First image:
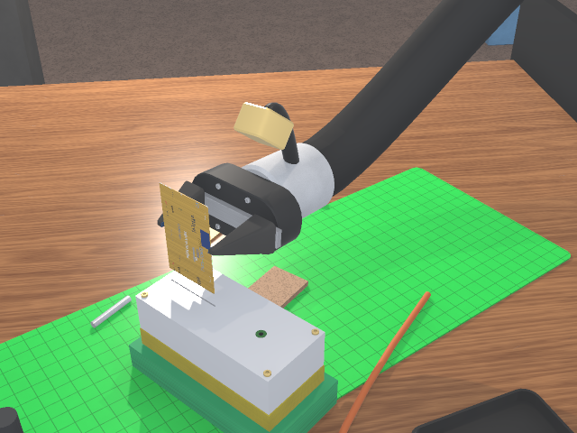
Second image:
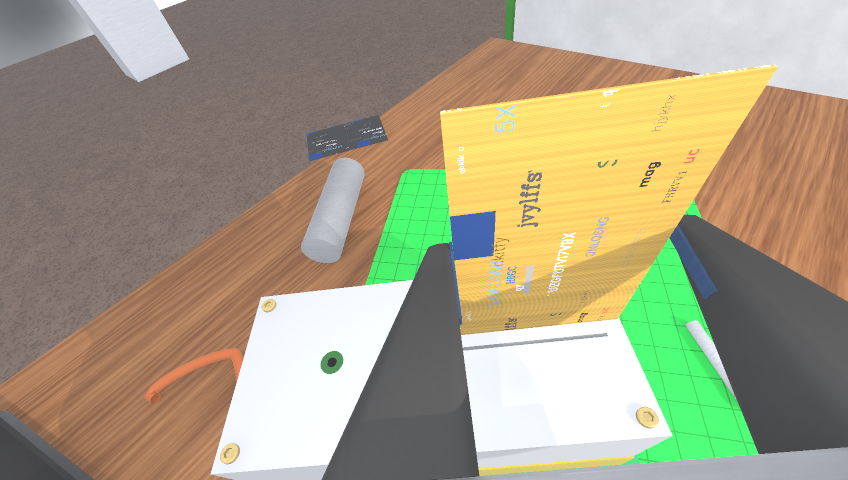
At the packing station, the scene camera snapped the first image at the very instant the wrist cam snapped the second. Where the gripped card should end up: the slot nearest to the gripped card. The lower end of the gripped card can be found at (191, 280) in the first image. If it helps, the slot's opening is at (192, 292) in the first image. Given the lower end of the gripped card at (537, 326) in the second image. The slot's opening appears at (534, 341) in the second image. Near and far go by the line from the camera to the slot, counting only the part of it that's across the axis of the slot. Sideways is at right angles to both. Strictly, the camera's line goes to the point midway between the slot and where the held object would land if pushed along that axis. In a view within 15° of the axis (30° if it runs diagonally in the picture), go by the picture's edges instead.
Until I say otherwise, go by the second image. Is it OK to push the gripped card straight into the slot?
Yes. It's lined up and straight, so guide it straight in.
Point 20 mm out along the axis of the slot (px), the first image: (190, 274)
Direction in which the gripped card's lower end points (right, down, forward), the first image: [0.00, 0.82, 0.57]
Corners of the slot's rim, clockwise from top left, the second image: (464, 347), (604, 333), (605, 336), (465, 350)
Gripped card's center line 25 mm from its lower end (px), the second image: (548, 288)
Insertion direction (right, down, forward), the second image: [0.12, 0.64, 0.76]
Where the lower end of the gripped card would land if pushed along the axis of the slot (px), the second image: (533, 342)
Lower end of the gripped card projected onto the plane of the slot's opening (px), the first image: (192, 292)
